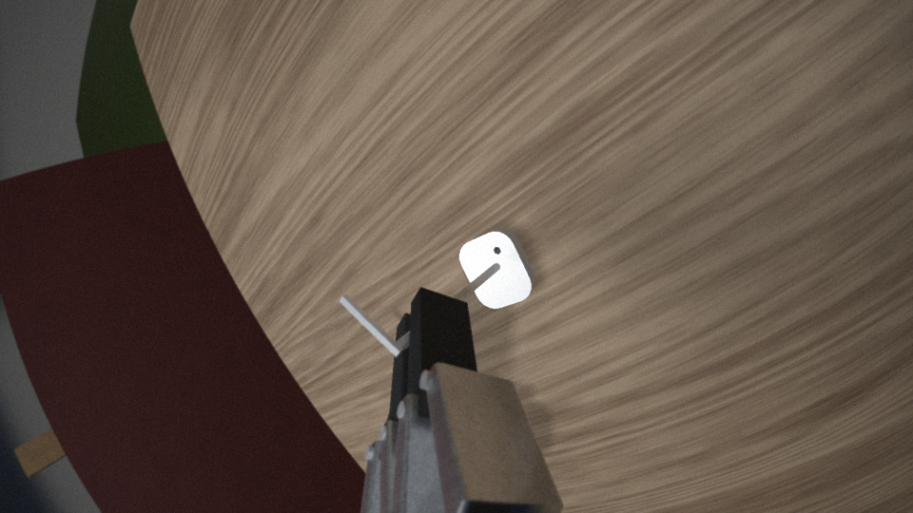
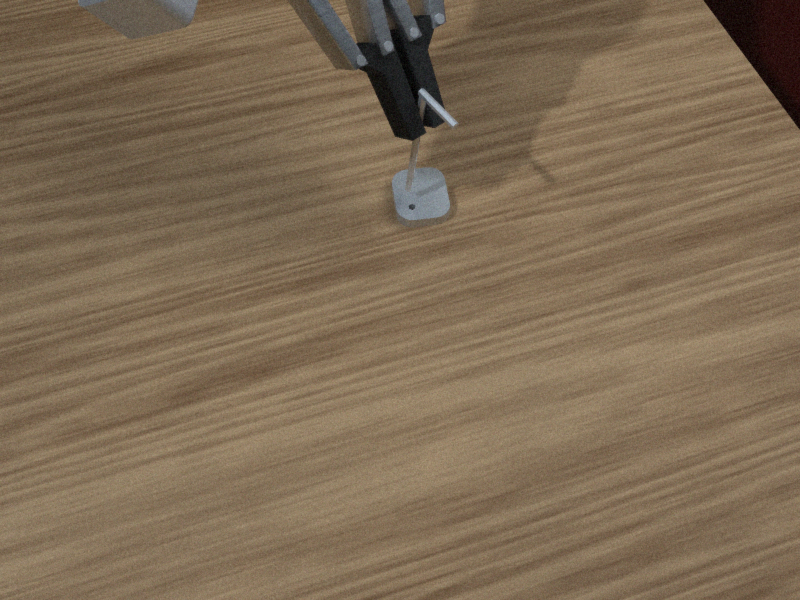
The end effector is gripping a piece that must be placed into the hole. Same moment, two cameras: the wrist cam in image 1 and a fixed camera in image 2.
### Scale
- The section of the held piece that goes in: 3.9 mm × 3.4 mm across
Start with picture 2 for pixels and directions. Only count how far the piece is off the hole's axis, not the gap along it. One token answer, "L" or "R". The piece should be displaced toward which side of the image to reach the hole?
R
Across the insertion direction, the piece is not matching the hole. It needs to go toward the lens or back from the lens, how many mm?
Toward the lens, 5.1 mm.
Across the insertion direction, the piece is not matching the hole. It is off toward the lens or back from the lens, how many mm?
Back from the lens, 5.1 mm.
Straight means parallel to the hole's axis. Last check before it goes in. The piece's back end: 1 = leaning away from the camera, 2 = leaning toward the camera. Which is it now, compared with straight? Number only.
1
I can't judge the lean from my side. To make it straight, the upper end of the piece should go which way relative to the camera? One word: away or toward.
toward
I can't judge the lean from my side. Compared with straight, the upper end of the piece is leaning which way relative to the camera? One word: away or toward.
away
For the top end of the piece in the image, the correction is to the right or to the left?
left
